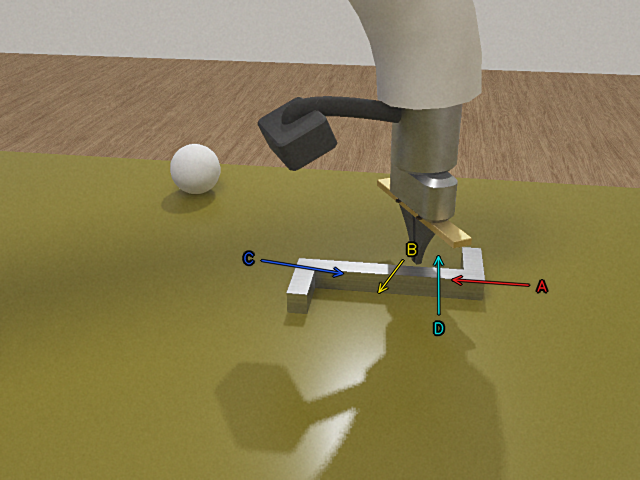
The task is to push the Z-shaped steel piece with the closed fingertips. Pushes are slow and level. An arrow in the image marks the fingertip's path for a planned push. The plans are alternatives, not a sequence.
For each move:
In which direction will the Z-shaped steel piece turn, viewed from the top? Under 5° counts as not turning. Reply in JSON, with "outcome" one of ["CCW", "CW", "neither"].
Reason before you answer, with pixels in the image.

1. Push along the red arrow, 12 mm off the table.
Center of mass: (388, 278)
Path: (528, 285) to (453, 279)
Looking along the push, its line passes 1 mm right of the center of mass.
That leaves almost no lever to turn it.
Answer: {"outcome": "neither"}

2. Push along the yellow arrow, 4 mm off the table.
Center of mass: (388, 278)
Path: (402, 260) to (379, 292)
Looking along the push, its line passes 2 mm right of the center of mass.
That leaves almost no lever to turn it.
Answer: {"outcome": "neither"}
